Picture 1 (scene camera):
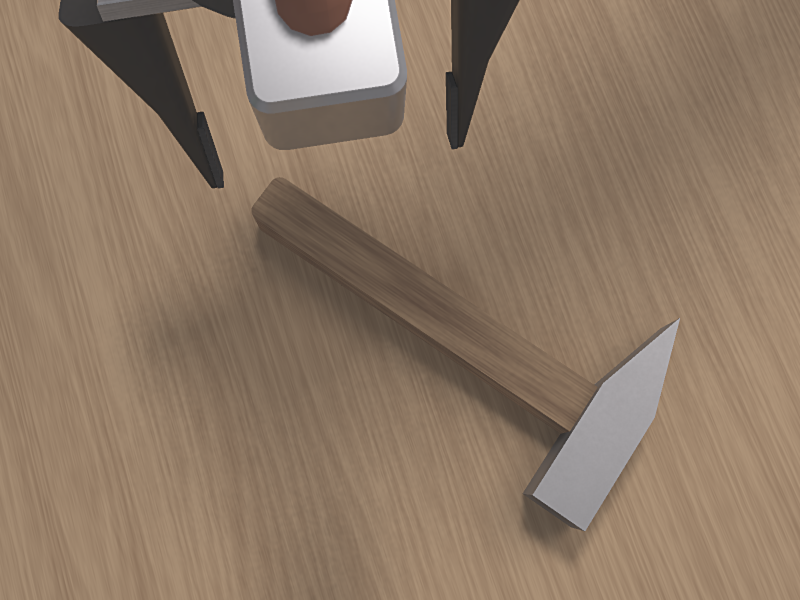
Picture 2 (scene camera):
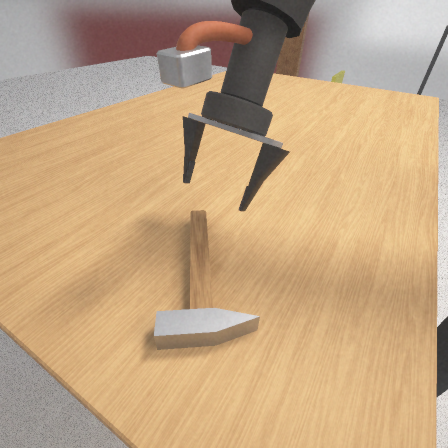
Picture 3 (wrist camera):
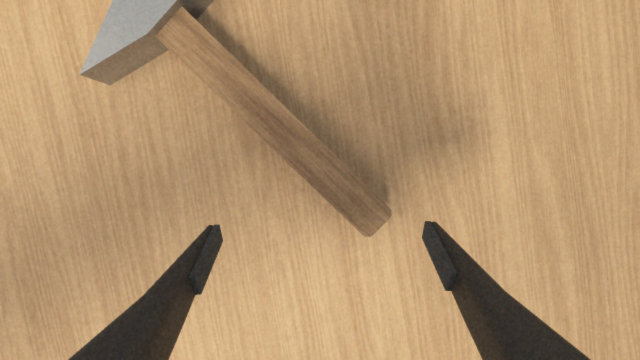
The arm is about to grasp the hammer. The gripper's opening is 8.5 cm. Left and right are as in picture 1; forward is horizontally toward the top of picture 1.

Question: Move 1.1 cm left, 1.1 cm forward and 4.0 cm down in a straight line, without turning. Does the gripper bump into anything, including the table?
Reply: No
